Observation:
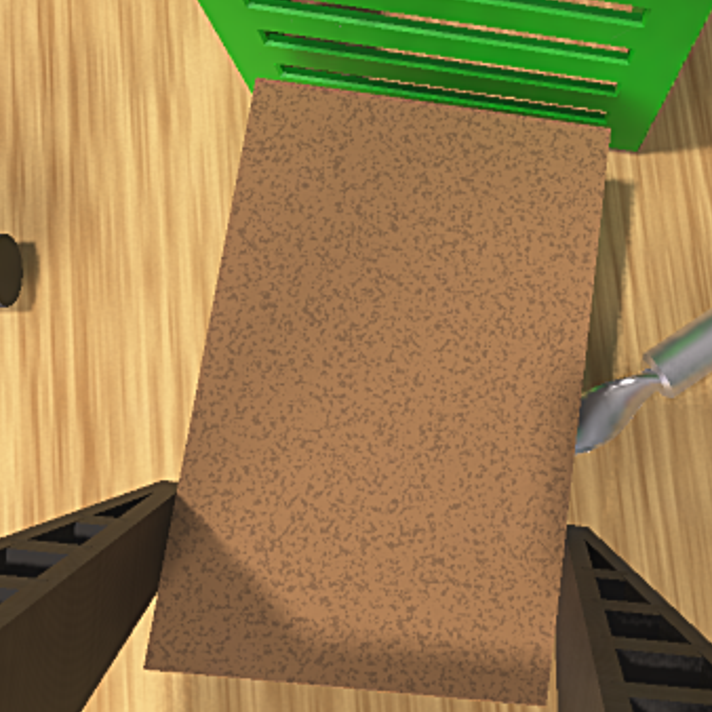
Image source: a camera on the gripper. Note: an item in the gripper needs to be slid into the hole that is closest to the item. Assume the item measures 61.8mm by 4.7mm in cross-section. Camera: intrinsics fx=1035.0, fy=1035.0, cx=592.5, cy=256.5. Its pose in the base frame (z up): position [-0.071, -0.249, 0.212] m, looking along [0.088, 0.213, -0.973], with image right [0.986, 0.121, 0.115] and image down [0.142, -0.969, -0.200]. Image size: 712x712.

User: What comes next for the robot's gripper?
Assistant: It's lined up and straight, so guide it straight in.
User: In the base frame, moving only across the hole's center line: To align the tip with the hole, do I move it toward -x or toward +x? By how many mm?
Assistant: 0 mm
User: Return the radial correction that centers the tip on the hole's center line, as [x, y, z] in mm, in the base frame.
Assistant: [0.0, 0.0, 0.0]
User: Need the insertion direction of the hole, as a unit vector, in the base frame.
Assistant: [-0.01, 1.00, 0.00]
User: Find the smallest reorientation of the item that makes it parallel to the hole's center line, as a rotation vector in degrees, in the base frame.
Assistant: [0, 0, 0]
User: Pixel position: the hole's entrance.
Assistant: (443, 64)
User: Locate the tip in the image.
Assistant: (436, 107)
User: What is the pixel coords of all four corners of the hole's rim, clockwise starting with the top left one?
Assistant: (261, 31), (618, 84), (614, 95), (267, 43)
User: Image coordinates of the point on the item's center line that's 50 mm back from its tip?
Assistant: (394, 390)
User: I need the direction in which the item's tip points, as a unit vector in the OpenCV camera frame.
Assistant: [0.11, -0.97, 0.21]
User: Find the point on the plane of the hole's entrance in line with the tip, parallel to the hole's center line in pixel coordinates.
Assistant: (443, 64)
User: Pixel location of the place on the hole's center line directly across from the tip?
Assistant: (436, 107)
